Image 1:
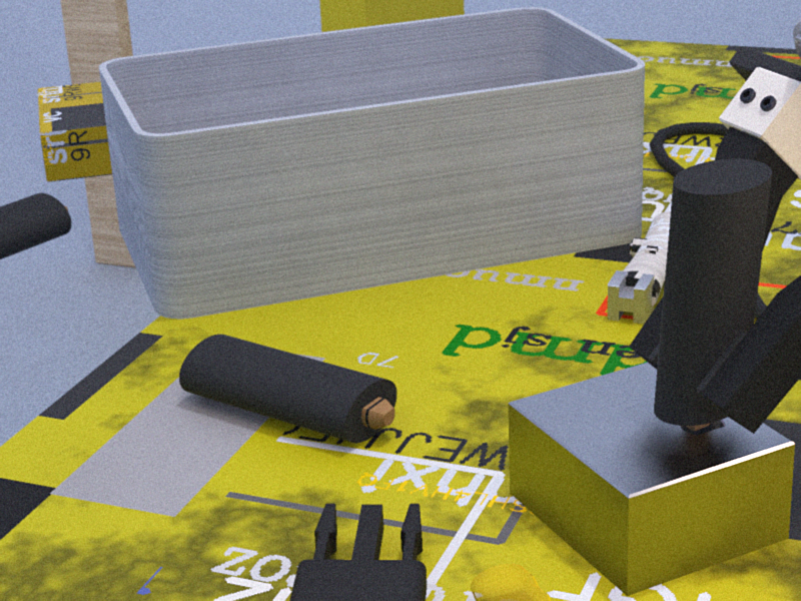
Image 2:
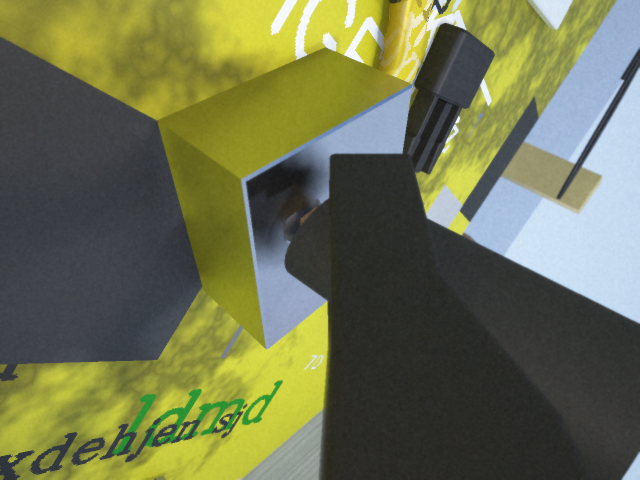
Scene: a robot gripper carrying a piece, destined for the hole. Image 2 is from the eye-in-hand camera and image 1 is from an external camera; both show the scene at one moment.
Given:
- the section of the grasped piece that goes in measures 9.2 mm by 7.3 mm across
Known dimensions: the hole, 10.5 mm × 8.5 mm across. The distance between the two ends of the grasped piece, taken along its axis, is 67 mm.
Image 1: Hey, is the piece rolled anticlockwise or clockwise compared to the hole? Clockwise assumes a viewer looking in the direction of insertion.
Anticlockwise
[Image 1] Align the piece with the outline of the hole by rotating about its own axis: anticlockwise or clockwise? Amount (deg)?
Clockwise, 5°
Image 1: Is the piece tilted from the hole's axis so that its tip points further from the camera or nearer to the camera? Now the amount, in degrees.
Further, 4°
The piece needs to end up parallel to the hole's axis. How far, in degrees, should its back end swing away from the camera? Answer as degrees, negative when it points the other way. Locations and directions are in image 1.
+4
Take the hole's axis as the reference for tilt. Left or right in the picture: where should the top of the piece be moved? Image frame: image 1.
Left
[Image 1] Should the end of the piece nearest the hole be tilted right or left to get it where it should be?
right
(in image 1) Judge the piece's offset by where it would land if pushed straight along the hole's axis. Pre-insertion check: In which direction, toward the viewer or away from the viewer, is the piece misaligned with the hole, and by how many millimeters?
Toward the viewer, 1 mm
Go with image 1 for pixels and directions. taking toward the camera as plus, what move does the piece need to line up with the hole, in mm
-1 mm
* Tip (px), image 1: [697, 425]
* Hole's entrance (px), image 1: [702, 424]
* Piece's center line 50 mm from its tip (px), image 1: [716, 242]
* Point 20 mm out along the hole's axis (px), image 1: [705, 351]
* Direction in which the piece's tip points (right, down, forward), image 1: [0.00, 0.88, 0.48]
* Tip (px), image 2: [309, 218]
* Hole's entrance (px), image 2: [303, 221]
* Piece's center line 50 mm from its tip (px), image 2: [533, 350]
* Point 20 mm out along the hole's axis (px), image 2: [375, 271]
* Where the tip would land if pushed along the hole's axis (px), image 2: [308, 217]
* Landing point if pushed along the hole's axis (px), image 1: [697, 426]
